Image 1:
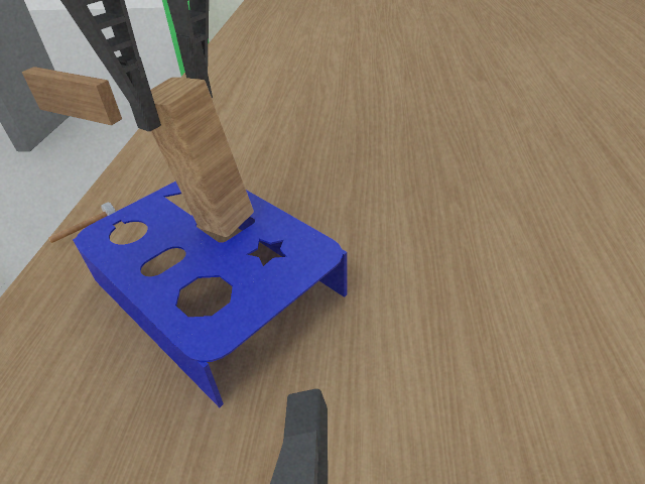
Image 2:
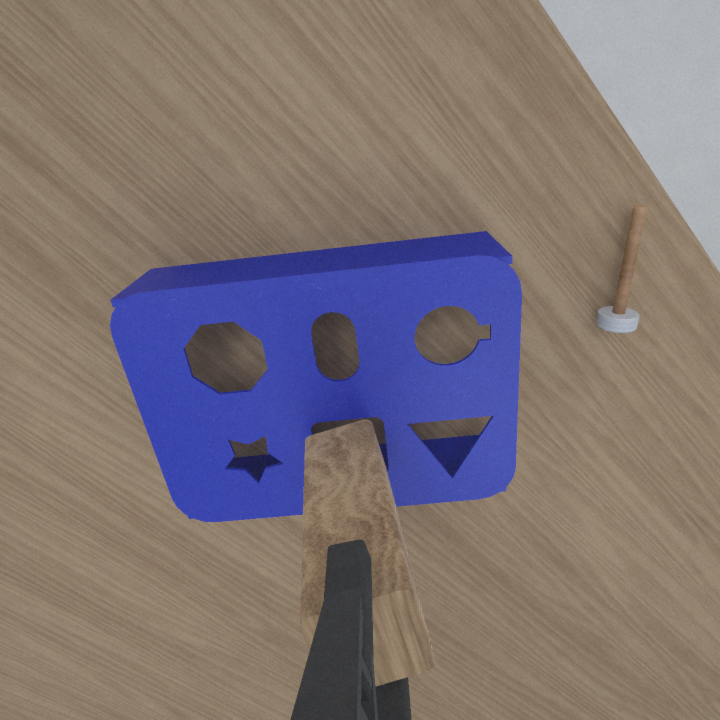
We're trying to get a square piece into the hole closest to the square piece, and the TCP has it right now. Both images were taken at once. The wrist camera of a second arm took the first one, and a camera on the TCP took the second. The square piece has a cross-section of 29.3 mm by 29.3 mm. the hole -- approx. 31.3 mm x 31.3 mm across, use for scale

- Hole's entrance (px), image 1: x=225, y=222
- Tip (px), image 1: x=226, y=218
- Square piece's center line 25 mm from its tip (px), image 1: x=213, y=189
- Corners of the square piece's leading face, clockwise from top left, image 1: x=196, y=226, x=225, y=201, x=255, y=210, x=227, y=237
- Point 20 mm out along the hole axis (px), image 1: x=219, y=199
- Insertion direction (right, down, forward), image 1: [0.04, 0.74, 0.67]
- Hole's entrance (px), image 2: x=350, y=449
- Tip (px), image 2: x=346, y=456
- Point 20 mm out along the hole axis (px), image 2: x=349, y=480
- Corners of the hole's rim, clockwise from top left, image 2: x=309, y=423, x=383, y=416, x=389, y=474, x=320, y=480
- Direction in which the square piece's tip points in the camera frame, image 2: [-0.09, -0.34, 0.94]
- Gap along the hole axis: 4.4 mm
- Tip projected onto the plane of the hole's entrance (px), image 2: x=346, y=450
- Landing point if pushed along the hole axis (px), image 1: x=227, y=223
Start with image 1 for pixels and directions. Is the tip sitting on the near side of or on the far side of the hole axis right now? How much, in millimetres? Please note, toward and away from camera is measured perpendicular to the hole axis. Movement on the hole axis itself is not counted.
1.4 mm to the near side
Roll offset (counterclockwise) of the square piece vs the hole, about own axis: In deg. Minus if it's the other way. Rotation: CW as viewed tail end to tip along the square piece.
9
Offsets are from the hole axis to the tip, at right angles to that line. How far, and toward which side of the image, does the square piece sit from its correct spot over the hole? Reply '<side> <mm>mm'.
right 1.0mm
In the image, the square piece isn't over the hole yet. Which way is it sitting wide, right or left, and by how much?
Right, 1.0 mm
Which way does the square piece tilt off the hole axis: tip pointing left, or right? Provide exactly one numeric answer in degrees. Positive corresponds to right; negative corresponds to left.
8
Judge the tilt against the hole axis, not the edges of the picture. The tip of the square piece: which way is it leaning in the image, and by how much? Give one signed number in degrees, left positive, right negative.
-8°
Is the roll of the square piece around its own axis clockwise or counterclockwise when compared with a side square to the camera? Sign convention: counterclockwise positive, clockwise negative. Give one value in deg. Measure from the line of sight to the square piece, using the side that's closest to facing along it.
33
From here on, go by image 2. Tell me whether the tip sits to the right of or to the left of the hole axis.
Left
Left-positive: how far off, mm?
1.6 mm
